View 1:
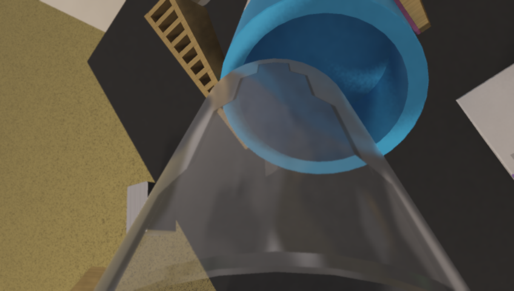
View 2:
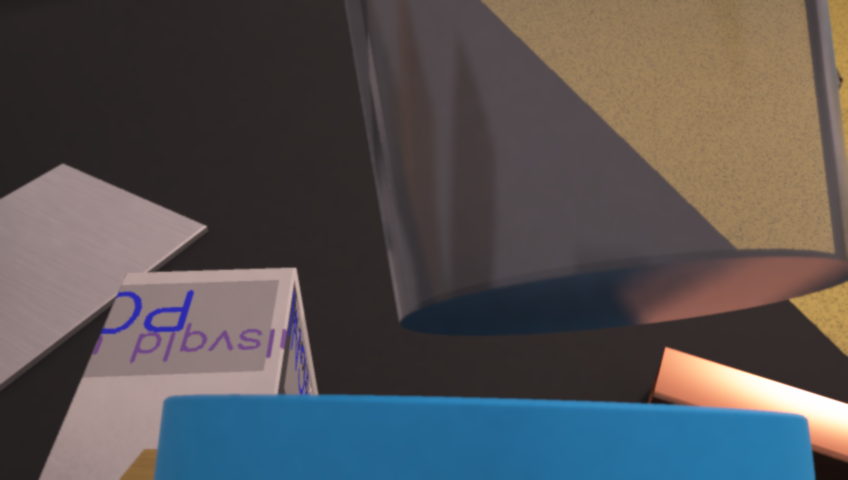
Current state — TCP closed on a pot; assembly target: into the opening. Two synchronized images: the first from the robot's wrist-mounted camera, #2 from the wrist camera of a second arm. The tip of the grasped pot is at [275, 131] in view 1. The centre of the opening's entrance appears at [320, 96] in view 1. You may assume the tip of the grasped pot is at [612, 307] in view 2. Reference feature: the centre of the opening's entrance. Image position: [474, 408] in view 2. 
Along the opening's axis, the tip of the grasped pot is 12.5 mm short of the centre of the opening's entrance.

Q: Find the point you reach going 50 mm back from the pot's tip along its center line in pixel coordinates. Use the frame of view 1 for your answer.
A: [276, 234]

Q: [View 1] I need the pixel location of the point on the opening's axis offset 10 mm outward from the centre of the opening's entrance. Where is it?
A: [321, 110]

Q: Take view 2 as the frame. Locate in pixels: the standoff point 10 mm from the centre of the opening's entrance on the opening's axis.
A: [475, 328]

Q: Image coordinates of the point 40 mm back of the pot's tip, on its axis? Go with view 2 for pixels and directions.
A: [569, 18]

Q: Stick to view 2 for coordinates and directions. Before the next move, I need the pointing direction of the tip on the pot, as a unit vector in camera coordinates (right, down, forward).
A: [0.08, 0.97, -0.25]

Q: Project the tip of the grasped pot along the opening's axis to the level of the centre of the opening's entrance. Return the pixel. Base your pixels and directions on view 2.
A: [617, 412]

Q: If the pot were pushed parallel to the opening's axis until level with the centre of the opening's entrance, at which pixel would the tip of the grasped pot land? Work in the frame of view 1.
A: [277, 112]

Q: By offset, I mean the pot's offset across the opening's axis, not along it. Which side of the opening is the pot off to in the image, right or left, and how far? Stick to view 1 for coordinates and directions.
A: Left, 15.4 mm

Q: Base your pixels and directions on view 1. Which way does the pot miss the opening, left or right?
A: left

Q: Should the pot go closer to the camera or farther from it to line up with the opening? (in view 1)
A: Closer

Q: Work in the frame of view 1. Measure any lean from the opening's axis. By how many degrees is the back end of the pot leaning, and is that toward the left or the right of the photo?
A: 4.2°, toward the right.

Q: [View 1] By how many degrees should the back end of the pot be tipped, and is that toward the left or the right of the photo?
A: 4.2°, toward the left.

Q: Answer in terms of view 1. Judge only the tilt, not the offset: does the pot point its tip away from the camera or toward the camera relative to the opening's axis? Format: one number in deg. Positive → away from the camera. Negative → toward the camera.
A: 4.6

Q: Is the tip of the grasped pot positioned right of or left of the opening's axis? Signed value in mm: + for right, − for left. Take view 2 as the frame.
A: 17.1
